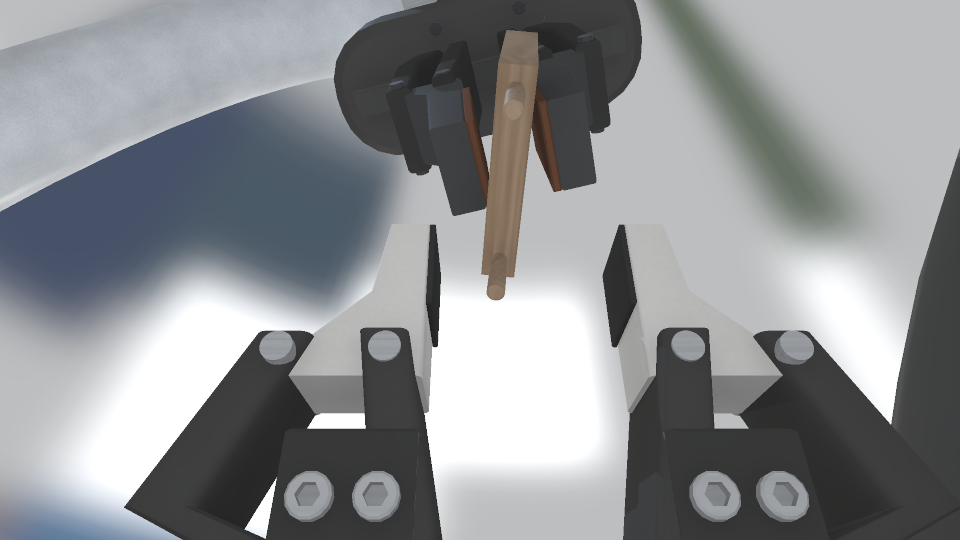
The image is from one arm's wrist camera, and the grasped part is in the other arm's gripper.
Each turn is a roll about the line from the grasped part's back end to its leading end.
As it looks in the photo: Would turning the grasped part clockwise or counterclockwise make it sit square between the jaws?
counterclockwise

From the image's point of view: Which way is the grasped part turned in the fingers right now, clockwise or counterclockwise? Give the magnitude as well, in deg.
clockwise, 17.0°

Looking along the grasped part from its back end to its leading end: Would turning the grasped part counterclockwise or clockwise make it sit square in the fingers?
clockwise
